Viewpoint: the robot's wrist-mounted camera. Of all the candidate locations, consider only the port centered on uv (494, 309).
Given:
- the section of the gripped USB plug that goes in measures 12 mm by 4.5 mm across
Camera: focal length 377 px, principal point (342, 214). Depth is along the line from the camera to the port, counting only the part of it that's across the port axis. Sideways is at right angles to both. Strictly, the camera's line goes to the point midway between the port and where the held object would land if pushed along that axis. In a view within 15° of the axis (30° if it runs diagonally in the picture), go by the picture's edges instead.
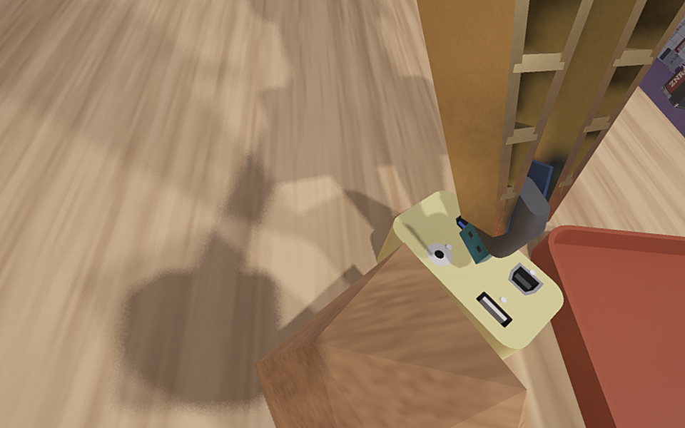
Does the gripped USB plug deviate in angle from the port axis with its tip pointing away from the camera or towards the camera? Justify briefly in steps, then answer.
Tip at (472, 247)
30 mm back along its center line: (523, 202)
If it were straight, that would be at (519, 189)
The difference has a component of 6.5 px towards the camera
At about 2.48 px/mm, that's 6.5 / 2.48 = 2.6 mm
Its back end leans asin(2.6 / 30) = 5° that way, so its tip points away from the camera
Answer: away
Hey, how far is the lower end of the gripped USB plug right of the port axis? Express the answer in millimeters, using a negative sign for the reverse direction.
-18.5
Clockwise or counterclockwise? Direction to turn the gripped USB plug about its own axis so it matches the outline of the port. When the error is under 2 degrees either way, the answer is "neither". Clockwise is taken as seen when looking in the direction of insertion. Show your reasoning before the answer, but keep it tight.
Across its tip, its midline runs from (463, 231) to (481, 263)
Matched to the port, that would run from (459, 233) to (485, 260)
So it's rolled about 17° clockwise
Answer: counterclockwise
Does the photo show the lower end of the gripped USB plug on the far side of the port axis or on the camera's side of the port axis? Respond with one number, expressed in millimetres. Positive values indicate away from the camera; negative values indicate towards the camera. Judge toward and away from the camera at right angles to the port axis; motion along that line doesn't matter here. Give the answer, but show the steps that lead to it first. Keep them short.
Tip at (472, 247), port at (494, 309)
Gap along the axis ≈ 11.2 mm
Pushed straight in, it lands at (459, 263)
Its miss has a component of 10.3 px away from the camera
Scale that way ≈ 2.28 px/mm
Offset = 10.3 / 2.28 = 4.5 mm
Answer: 4.5
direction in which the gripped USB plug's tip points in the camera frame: [-0.16, 0.48, 0.87]
